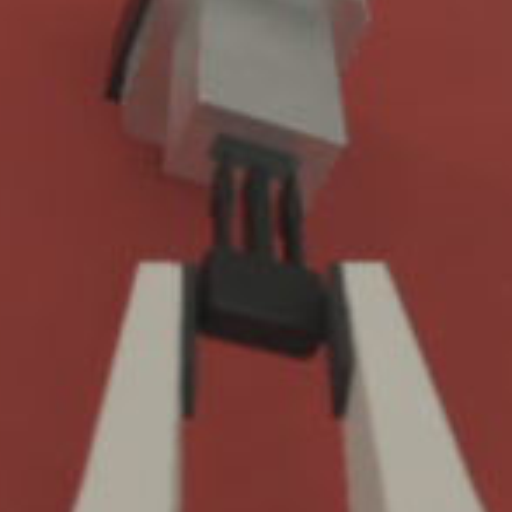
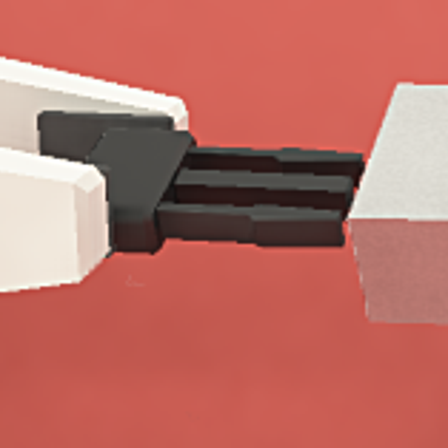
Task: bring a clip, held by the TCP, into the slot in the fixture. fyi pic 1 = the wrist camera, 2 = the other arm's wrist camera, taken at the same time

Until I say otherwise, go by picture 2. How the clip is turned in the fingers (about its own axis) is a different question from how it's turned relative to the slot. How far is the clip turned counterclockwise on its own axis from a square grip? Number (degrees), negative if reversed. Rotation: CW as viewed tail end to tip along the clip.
-20
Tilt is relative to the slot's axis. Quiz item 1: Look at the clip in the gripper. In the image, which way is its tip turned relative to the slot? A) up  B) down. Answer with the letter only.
B
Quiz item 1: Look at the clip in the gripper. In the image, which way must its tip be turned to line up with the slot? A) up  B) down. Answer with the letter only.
A
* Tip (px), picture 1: (254, 174)
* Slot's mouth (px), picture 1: (254, 158)
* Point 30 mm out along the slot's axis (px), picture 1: (257, 272)
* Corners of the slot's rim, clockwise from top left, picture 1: (217, 131), (304, 158), (289, 184), (204, 159)
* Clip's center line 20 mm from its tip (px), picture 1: (258, 246)
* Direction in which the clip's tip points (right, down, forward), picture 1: [0.00, -0.66, 0.75]
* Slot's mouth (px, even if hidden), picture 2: (381, 198)
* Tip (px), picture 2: (353, 199)
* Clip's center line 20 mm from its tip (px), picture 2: (220, 193)
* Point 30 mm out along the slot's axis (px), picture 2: (183, 195)
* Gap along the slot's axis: 4 mm
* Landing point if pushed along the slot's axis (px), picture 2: (381, 200)
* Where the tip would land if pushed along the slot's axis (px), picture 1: (254, 159)
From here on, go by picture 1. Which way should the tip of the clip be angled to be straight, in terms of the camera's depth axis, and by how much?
Toward the camera, 2°
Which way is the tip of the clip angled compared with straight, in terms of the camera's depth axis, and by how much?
Away from the camera, 2°
